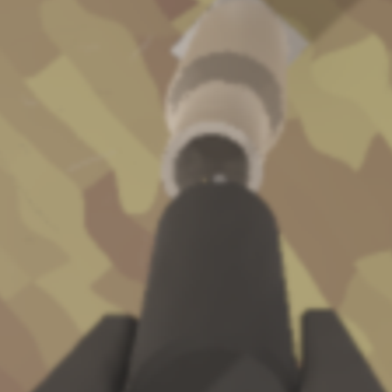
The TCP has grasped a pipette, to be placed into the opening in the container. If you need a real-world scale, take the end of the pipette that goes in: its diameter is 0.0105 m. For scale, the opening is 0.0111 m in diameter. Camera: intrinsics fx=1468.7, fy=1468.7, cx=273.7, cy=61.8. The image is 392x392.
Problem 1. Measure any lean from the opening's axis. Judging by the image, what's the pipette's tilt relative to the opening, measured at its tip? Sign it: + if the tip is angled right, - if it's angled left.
-2.5°
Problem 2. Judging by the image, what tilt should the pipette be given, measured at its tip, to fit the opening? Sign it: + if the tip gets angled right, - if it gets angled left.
2.5°
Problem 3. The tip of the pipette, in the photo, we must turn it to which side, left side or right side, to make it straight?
right
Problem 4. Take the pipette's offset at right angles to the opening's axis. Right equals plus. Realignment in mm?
-1.2 mm
